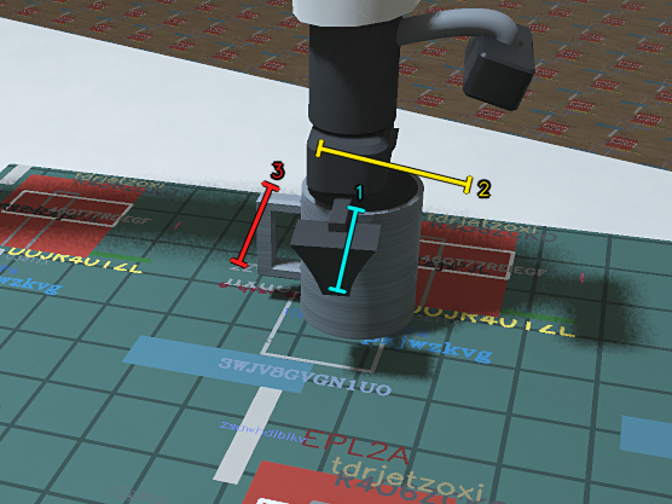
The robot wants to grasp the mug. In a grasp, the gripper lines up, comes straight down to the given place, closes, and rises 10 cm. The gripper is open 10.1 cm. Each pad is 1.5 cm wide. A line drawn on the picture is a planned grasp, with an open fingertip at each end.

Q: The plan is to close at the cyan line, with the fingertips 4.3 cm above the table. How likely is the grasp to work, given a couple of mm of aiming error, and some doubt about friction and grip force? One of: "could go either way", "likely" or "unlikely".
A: likely
